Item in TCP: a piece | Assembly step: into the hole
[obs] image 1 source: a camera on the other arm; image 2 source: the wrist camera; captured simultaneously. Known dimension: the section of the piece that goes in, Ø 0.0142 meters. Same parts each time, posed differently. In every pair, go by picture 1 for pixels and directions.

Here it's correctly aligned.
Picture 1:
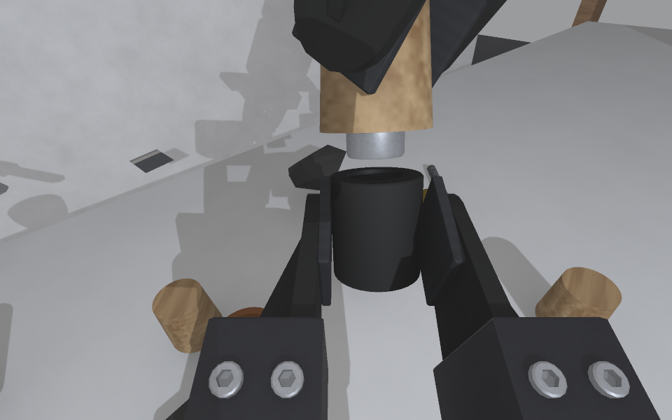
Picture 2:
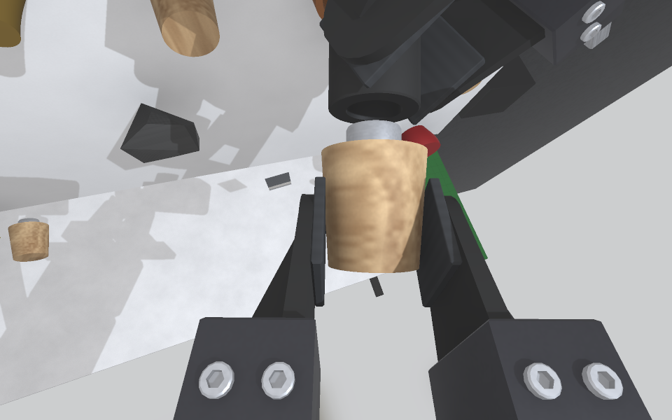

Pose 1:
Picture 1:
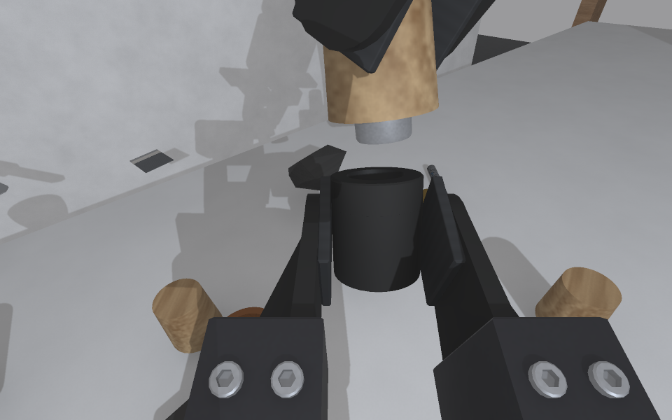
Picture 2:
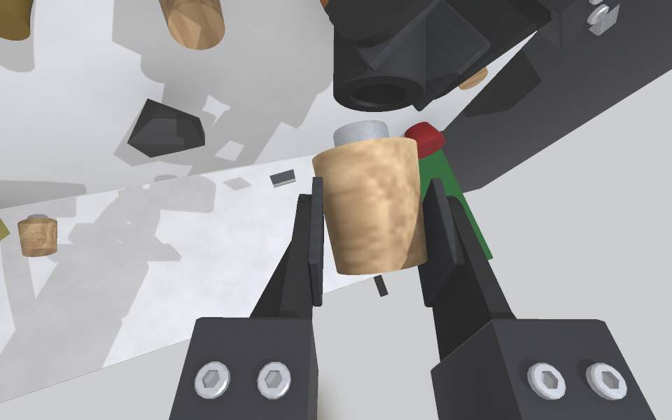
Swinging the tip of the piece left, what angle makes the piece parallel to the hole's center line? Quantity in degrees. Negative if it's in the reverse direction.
4
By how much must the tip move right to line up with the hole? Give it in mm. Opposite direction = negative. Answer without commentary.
-2
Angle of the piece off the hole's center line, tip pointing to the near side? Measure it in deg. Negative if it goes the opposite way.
-8
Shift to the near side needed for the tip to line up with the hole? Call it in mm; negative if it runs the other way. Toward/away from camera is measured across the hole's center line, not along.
4
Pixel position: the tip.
(383, 137)
